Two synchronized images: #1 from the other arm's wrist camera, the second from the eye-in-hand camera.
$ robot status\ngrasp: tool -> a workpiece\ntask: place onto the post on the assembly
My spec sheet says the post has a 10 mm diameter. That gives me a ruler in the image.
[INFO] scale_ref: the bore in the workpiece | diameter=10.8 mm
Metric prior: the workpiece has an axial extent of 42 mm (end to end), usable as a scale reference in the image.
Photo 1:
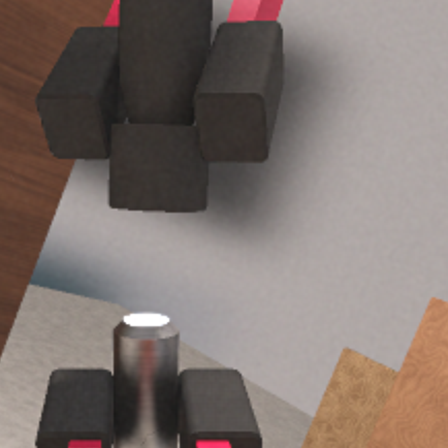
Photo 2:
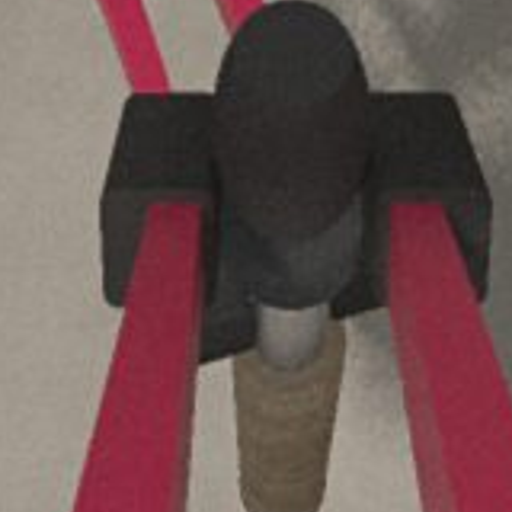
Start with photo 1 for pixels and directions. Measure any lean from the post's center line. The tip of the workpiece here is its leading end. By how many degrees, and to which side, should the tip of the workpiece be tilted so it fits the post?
2° to the right

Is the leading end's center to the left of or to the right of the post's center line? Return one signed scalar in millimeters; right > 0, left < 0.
+1.6

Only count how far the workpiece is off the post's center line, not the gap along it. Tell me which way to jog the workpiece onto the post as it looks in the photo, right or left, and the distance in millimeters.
Left, 1.6 millimeters

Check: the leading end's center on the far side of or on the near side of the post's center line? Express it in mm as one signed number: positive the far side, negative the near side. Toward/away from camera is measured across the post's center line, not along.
+3.8

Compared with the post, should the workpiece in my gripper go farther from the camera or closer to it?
It should go closer to the camera.

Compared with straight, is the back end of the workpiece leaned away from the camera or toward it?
Away from the camera

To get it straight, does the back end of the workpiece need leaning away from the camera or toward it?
Toward the camera
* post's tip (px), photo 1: (146, 319)
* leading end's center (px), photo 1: (157, 208)
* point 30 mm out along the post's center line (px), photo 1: (147, 116)
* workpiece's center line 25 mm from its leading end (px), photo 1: (164, 38)
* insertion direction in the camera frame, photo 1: [0.00, 0.98, 0.19]
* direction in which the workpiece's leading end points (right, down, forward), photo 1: [-0.04, 0.99, 0.13]
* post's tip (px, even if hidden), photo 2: (292, 263)
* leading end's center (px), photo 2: (291, 240)
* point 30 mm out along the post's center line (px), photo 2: (297, 144)
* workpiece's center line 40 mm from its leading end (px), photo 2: (292, 65)
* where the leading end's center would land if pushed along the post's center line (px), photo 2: (288, 297)
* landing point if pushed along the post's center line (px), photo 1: (156, 313)
